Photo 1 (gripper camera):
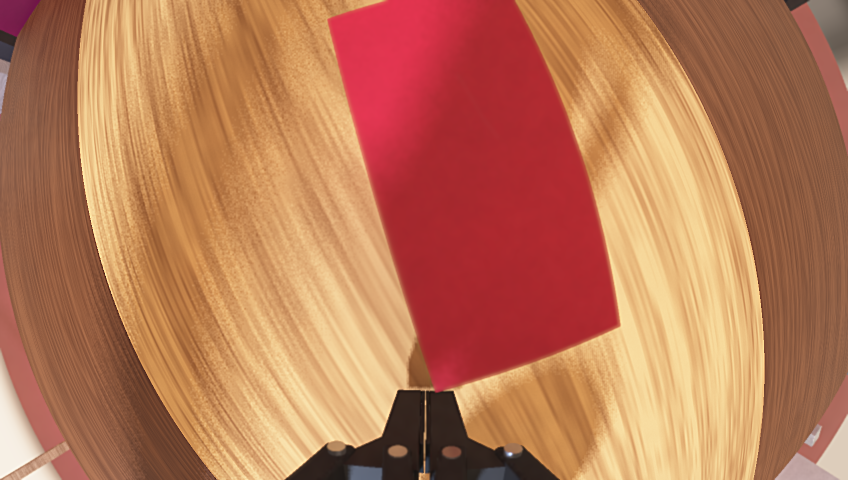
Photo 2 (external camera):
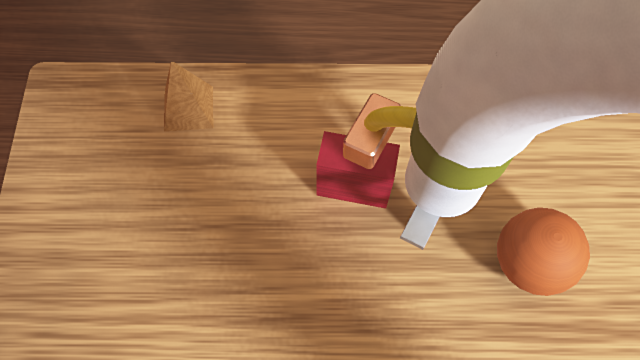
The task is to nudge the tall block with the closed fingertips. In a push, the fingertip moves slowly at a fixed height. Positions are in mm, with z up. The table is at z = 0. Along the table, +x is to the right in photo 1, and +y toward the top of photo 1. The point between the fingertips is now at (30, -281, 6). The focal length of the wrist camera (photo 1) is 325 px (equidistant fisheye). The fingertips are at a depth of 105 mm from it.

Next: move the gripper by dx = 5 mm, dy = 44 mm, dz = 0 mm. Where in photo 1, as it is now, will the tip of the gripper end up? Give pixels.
(441, 283)

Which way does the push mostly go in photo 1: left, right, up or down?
up

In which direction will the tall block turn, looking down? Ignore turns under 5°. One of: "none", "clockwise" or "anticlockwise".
none
